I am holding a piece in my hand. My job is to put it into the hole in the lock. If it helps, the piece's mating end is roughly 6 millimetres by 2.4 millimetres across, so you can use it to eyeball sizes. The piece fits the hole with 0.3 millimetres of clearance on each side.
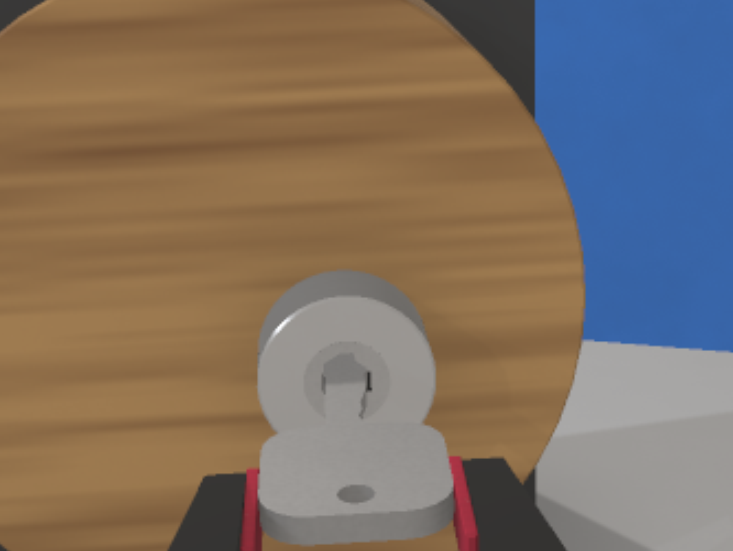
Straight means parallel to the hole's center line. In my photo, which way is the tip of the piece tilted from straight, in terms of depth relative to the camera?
Toward the camera

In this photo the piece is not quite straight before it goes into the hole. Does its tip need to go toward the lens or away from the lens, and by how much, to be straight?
Away from the lens, 3°

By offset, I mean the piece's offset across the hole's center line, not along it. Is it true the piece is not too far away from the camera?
Yes

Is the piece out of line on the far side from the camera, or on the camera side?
On the camera side, 5.2 mm.
